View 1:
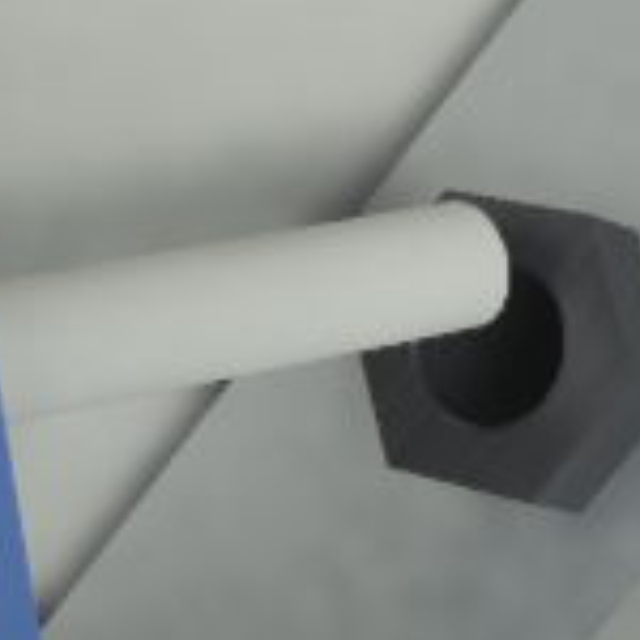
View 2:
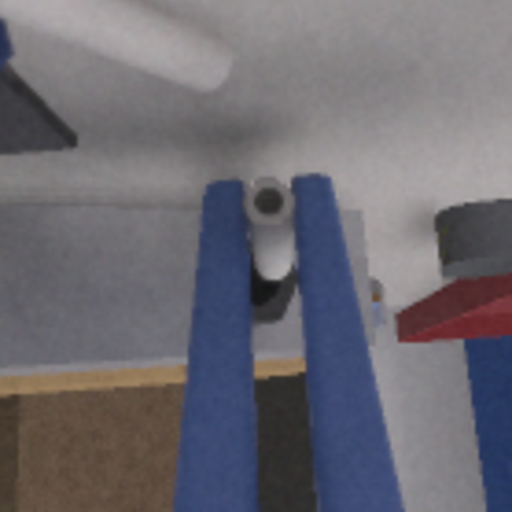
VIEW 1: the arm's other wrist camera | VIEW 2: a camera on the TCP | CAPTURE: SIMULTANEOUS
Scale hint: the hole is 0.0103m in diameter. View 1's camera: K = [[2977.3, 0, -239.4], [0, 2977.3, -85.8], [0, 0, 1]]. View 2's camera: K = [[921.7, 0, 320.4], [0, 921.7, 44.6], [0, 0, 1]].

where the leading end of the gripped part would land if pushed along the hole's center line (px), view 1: (484, 270)
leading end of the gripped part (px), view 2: (273, 261)
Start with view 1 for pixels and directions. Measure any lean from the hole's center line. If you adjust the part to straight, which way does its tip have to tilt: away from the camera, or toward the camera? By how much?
Away from the camera, 10 degrees
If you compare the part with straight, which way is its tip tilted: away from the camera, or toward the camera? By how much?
Toward the camera, 10 degrees
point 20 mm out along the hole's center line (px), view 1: (298, 293)
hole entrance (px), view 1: (486, 342)
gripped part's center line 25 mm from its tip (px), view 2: (272, 242)
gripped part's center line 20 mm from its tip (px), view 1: (213, 312)
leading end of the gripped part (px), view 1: (461, 263)
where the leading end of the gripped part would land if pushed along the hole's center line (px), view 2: (269, 263)
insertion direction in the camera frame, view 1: [0.70, 0.24, 0.67]
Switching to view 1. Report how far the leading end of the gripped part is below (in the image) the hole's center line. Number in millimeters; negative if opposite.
-4.3
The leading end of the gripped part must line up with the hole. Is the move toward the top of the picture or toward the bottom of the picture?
down
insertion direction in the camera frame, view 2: [-0.40, 0.37, 0.84]
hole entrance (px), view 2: (256, 279)
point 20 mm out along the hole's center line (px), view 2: (291, 263)
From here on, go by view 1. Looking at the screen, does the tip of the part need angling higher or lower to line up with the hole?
Lower
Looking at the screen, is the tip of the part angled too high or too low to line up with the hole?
Too high
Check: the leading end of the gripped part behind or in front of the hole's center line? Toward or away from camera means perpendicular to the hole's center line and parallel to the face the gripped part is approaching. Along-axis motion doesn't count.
behind
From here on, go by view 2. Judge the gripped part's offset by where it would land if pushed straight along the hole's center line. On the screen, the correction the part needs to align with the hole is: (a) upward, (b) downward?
(b) downward
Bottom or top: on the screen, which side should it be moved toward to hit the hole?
bottom
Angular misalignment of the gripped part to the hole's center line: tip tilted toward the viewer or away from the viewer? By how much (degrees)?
21 degrees away
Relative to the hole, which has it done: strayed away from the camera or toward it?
away
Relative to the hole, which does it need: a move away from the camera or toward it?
toward
